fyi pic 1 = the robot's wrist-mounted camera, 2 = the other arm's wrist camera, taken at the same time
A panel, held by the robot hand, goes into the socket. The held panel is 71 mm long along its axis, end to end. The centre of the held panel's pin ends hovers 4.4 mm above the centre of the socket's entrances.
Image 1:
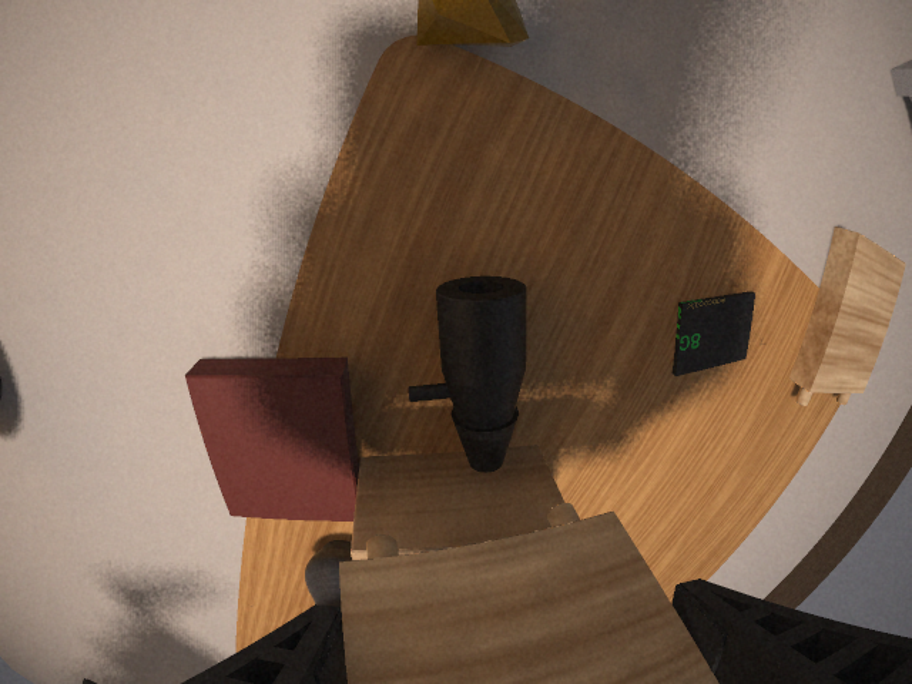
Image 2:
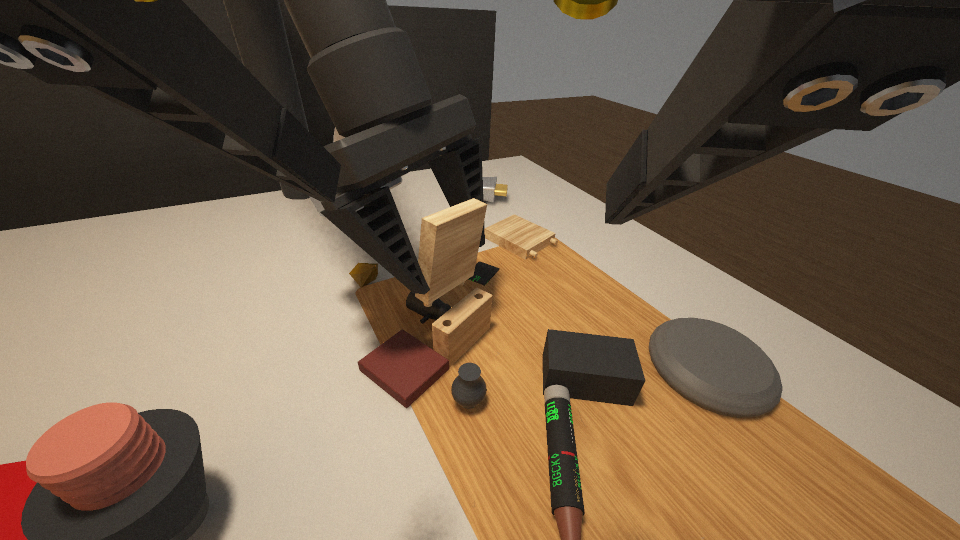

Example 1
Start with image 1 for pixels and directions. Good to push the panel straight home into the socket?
Not yet. Swing the panel's rear end 5.2 degrees left and 5.7 degrees towards the camera, pivoting on its tip. Move the panel 3 mm left and 19 mm away from the camera. Then slide it straight in.

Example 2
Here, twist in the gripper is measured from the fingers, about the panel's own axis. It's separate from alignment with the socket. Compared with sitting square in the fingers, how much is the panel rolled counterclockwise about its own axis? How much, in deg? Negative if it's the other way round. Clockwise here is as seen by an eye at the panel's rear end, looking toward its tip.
-1.0
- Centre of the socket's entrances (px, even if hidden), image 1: (467, 565)
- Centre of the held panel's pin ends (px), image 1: (473, 528)
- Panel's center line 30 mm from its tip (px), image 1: (517, 658)
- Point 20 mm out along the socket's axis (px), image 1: (479, 634)
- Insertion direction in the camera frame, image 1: [-0.11, -0.38, 0.92]
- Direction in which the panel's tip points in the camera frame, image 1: [-0.22, -0.46, 0.86]
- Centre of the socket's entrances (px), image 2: (463, 308)
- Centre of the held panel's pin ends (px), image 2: (444, 293)
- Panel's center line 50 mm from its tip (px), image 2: (452, 238)
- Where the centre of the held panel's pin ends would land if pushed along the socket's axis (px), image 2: (444, 298)
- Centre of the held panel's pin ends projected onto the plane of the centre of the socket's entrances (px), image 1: (470, 513)

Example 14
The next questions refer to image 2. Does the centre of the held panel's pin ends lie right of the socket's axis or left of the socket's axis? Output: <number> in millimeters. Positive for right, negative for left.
-14

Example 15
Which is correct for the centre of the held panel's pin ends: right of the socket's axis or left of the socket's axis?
Left
